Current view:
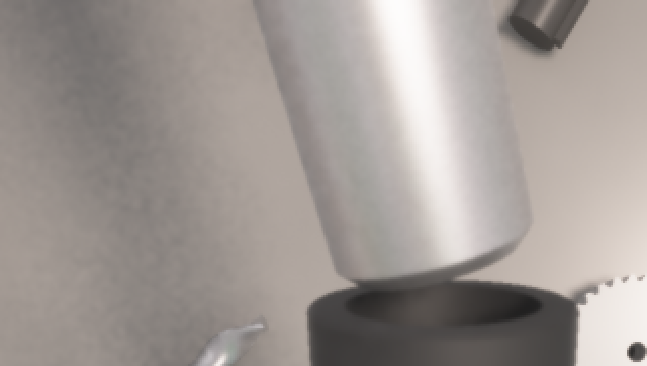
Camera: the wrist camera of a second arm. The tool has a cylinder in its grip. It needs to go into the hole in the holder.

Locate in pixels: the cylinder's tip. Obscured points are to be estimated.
(437, 260)
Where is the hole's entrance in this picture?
(443, 303)
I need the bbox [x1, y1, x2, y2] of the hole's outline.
[344, 285, 542, 326]
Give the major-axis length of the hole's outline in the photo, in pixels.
199
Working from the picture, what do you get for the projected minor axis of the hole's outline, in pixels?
42
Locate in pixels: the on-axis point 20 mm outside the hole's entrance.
(443, 78)
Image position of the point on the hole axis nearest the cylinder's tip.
(443, 257)
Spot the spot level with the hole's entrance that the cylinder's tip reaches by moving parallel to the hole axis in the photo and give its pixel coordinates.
(437, 307)
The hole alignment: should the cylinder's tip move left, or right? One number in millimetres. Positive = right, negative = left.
+1
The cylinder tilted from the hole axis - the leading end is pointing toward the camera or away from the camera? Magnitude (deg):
5° away
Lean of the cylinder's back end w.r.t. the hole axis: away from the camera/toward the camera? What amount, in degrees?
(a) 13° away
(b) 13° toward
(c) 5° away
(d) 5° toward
d
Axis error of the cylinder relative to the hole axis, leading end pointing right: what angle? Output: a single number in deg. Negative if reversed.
+14
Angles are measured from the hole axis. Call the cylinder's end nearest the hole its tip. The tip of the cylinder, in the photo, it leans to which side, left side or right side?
right
